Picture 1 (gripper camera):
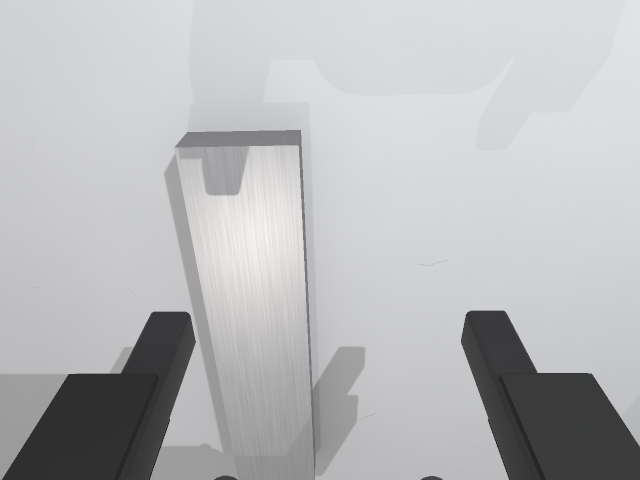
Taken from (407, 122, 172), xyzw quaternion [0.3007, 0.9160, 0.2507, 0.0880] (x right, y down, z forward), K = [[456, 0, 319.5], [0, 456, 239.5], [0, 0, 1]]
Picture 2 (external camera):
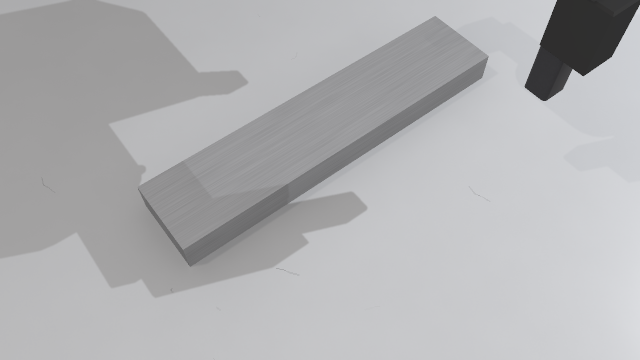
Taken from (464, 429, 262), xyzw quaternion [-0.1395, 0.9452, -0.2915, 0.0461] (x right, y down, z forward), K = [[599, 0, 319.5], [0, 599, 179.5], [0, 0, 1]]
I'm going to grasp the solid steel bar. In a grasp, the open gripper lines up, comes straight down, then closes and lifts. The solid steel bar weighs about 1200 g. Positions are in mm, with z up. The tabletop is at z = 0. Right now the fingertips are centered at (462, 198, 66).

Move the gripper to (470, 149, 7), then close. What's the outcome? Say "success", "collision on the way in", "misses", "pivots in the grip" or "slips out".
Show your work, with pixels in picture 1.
Open fingertips: (124, 151) and (341, 149)
Their height above the table: 7 mm
Way in: clear.
The fingers overlap it by 10 mm from their tips.
Width at the pads: 43 mm
Once gripped, the pads press on it head-on.
Weight: about 1200 g
Center of mass: (263, 342), 97 mm horizontally from the middle of where it's gripped
That's more twist than the pads can resist.
Answer: pivots in the grip
